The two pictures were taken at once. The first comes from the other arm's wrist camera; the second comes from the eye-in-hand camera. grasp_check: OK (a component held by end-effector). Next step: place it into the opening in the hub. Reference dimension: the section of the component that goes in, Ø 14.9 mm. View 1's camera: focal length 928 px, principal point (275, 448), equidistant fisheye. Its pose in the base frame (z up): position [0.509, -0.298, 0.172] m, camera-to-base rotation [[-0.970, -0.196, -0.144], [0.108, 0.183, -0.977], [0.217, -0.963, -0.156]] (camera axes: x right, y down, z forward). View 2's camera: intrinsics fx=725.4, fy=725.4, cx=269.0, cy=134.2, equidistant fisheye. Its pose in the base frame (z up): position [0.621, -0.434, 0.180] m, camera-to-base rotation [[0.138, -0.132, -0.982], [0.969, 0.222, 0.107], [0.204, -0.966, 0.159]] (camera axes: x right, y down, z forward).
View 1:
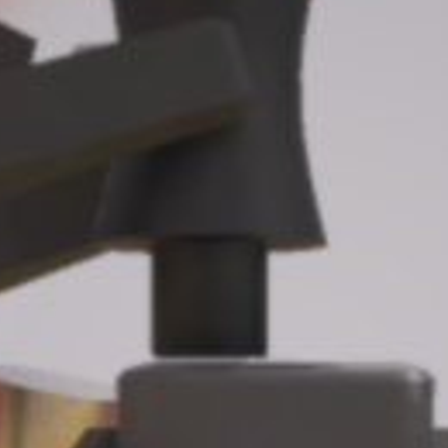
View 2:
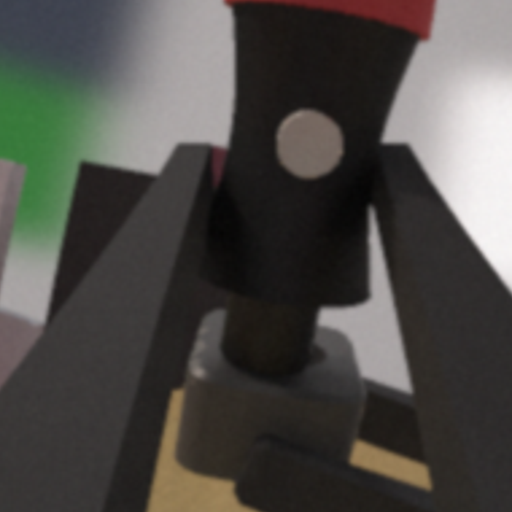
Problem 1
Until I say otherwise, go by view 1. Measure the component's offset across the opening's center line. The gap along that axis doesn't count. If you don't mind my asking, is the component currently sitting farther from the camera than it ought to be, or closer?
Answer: farther
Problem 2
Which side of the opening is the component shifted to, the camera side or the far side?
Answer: The far side, 4.1 mm.
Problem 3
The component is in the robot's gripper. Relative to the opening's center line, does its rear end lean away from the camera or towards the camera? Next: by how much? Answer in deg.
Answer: 0 degrees
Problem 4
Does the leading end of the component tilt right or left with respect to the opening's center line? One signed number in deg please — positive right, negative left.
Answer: 0
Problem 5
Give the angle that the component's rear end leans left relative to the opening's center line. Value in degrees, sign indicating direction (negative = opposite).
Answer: 0
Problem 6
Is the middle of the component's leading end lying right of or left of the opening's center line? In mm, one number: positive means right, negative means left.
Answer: -8.7
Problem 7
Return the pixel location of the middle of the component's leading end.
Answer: (209, 357)
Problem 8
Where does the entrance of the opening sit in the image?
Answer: (280, 365)
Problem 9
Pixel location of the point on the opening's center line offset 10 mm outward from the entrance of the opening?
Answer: (280, 283)
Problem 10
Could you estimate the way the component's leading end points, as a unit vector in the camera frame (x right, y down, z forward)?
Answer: [0.00, 0.99, 0.13]
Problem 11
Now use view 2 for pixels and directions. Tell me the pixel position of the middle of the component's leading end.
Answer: (263, 358)
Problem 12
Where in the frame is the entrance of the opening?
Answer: (285, 348)
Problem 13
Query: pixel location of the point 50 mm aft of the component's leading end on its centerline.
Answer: (320, 53)
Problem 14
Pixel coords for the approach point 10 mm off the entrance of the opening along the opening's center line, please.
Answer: (295, 295)
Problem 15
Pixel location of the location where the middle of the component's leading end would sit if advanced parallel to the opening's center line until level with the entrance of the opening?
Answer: (263, 362)
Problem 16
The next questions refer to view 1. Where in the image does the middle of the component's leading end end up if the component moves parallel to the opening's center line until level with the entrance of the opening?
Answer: (209, 364)
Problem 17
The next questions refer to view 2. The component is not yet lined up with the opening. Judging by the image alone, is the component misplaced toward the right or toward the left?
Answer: Toward the left
